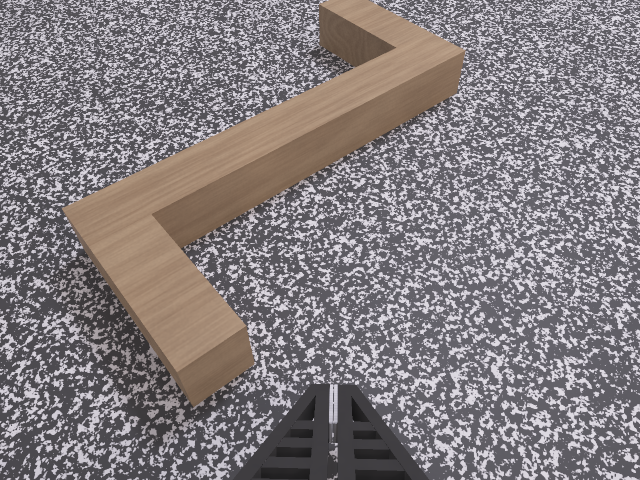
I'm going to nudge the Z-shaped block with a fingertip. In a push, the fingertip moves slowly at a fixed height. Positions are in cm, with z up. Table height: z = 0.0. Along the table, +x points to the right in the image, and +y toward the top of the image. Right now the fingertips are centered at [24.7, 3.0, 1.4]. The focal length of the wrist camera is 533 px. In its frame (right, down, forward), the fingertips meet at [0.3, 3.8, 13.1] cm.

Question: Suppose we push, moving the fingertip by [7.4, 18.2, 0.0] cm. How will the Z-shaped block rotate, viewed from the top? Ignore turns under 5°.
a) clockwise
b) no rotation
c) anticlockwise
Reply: b

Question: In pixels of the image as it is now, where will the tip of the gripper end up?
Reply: [486, 23]

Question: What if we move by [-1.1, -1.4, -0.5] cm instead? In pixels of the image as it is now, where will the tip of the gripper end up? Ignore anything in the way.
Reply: [288, 460]

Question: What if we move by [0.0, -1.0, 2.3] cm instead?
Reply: [335, 394]

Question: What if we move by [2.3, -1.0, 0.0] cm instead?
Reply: [431, 434]
